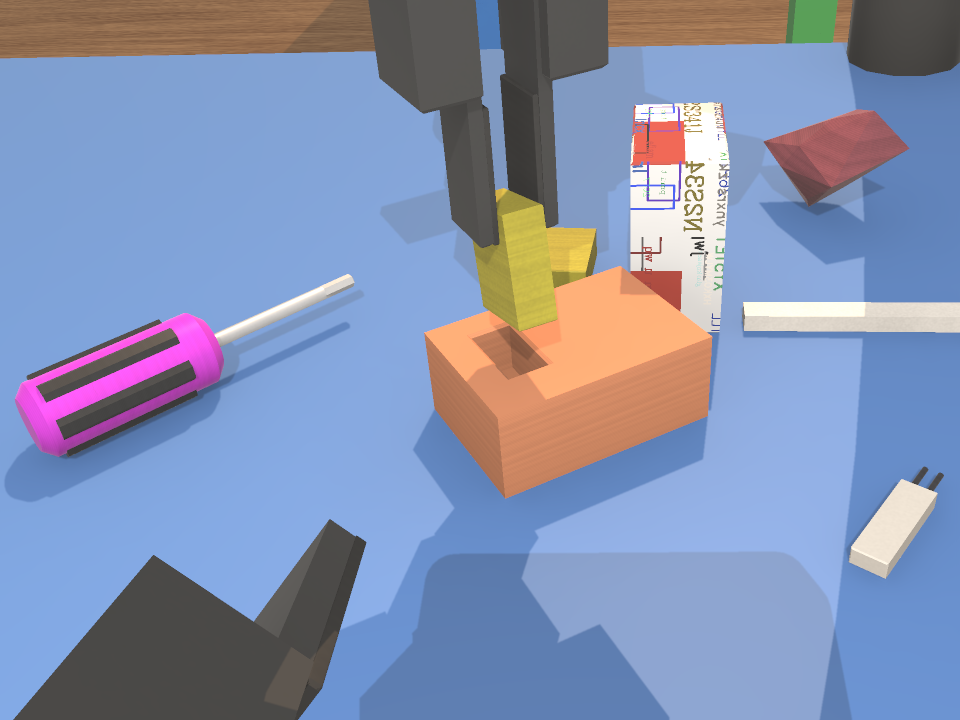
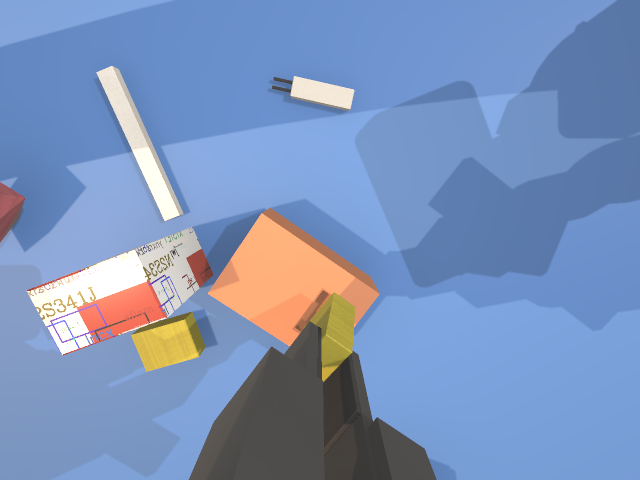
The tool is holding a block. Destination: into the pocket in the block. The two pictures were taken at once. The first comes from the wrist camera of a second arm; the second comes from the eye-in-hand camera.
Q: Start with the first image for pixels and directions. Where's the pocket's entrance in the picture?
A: (509, 348)
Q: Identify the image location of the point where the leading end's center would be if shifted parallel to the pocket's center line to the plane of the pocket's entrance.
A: (523, 362)
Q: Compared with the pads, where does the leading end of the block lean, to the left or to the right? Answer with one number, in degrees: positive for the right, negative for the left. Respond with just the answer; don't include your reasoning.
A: -1
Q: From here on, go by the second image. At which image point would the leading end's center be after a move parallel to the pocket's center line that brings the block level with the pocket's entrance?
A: (328, 303)
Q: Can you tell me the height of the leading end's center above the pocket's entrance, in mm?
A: 13.7
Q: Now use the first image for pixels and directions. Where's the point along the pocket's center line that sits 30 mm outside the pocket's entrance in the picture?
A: (500, 239)
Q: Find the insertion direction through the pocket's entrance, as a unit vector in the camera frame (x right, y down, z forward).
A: [0.08, 0.81, 0.58]
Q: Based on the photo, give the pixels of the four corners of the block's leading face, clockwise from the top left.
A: (483, 307), (520, 296), (558, 320), (519, 332)
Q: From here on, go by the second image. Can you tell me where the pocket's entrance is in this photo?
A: (319, 316)
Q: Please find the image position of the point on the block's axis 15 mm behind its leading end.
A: (324, 340)
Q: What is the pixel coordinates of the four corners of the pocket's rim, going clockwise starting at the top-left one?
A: (323, 290), (343, 304), (315, 342), (295, 328)
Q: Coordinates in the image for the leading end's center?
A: (329, 317)
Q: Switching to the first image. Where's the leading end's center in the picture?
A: (519, 313)
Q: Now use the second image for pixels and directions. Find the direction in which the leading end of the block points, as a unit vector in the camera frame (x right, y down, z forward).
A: [0.13, -0.32, 0.94]
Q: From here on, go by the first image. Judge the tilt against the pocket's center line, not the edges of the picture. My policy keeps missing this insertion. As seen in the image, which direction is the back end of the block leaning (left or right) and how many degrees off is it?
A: Left, 4 degrees
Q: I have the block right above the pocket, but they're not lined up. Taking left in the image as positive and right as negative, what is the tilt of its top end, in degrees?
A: 4°
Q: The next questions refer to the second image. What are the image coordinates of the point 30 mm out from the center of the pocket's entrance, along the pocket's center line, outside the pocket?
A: (319, 352)
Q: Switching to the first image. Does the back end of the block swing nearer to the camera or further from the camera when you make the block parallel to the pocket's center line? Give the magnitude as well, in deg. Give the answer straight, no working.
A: 11 degrees nearer
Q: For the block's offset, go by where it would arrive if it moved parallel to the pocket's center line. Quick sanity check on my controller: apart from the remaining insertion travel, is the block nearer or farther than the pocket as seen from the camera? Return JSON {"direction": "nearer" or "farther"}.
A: {"direction": "nearer"}
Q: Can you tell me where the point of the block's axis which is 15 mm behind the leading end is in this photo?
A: (510, 251)
